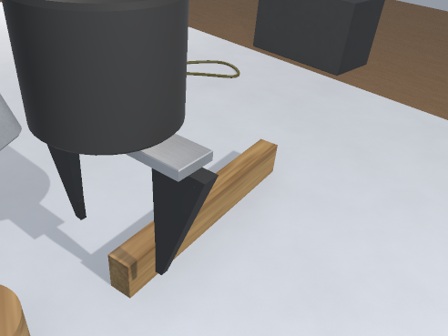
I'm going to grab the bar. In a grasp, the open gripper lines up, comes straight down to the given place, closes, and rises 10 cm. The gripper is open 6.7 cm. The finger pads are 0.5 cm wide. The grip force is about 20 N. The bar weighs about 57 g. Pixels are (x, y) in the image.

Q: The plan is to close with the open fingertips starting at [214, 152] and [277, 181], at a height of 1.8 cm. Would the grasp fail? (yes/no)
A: no
